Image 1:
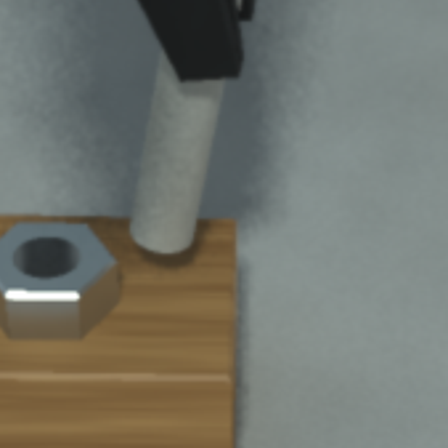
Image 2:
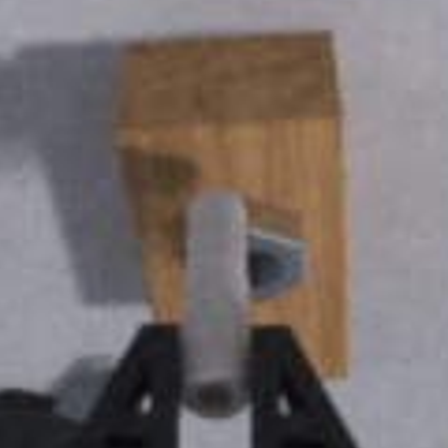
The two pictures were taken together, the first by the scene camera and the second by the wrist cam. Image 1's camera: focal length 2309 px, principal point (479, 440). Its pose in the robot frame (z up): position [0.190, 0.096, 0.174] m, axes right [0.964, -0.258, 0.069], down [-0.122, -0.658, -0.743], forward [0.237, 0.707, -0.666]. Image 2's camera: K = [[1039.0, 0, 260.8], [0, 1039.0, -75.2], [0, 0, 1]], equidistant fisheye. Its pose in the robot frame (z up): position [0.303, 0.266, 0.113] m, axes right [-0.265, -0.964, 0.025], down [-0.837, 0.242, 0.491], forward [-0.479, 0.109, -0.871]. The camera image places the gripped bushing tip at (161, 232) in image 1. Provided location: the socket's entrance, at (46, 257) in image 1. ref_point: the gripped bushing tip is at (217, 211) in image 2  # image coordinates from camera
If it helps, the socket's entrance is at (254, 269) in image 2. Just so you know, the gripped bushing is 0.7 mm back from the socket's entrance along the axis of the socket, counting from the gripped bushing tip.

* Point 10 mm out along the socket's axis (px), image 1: (41, 178)
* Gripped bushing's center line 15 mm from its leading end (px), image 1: (183, 117)
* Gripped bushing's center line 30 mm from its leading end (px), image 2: (214, 389)
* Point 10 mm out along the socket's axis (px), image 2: (256, 330)
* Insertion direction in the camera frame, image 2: [-0.02, -0.49, 0.87]
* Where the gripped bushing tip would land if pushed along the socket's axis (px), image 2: (217, 207)
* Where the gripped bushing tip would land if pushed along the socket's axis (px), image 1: (161, 238)
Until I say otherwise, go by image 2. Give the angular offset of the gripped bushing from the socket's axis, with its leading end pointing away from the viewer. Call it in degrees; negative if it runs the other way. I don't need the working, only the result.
10
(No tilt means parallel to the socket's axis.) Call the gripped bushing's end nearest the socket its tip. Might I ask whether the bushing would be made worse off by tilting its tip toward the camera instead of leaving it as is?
No
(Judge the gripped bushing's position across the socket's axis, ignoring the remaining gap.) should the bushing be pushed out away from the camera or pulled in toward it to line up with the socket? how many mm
pushed out away from the camera, 11 mm
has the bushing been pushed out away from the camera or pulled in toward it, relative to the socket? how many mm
pulled in toward the camera, 11 mm
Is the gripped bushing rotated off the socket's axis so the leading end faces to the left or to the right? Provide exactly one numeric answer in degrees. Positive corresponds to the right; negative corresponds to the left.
0
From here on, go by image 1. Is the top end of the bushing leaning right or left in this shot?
Right.
